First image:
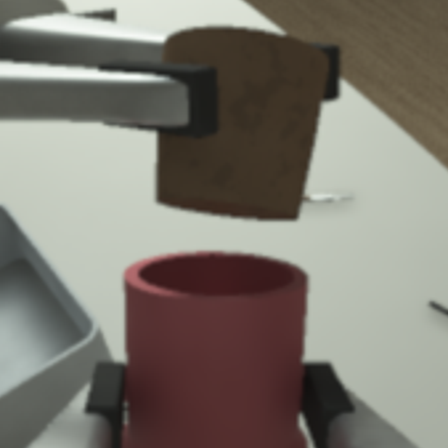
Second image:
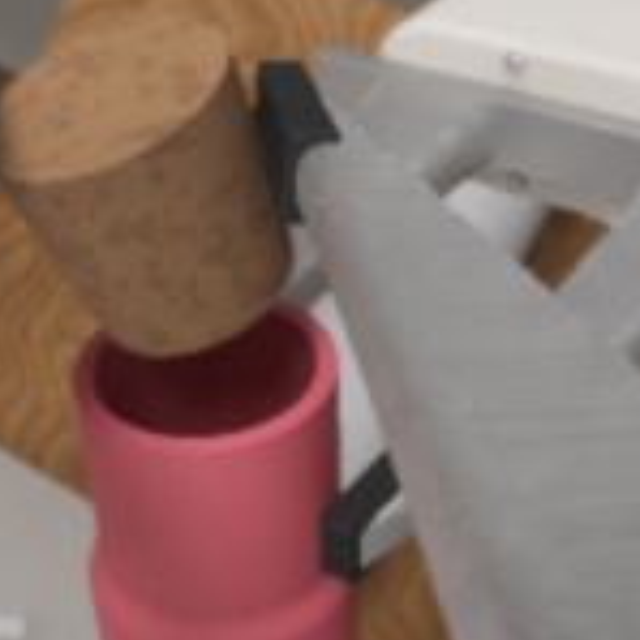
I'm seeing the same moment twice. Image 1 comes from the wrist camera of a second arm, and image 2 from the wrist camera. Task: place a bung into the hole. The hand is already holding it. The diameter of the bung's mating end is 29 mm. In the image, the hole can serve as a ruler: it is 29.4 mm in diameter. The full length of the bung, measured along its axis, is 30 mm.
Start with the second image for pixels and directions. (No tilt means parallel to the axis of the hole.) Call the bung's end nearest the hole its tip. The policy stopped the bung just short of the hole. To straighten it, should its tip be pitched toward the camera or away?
Its tip should be pitched toward the camera.

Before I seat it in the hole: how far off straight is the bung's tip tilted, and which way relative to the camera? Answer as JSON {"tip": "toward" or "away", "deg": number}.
{"tip": "away", "deg": 7}

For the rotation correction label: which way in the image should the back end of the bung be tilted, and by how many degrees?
Right, 16°

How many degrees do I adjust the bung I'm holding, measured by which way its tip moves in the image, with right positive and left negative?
-16°

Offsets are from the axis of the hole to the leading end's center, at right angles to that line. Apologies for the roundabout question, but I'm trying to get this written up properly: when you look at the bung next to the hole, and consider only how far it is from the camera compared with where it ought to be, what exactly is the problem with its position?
It's too far from the camera

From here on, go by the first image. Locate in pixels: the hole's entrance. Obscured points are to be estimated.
(216, 272)

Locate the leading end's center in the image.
(226, 210)

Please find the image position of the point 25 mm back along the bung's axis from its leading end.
(243, 77)

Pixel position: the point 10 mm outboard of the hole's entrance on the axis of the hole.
(217, 220)

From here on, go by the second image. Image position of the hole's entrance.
(204, 365)

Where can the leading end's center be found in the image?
(195, 278)

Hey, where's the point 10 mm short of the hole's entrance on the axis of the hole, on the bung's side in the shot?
(198, 301)

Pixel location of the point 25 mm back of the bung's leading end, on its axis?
(117, 123)

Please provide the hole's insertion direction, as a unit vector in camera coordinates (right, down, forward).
[0.13, 0.90, 0.42]

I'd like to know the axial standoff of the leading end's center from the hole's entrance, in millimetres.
12.1 mm

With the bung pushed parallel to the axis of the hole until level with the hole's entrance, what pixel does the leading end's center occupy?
(203, 355)

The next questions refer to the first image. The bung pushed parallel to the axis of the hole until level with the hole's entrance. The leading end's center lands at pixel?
(225, 275)
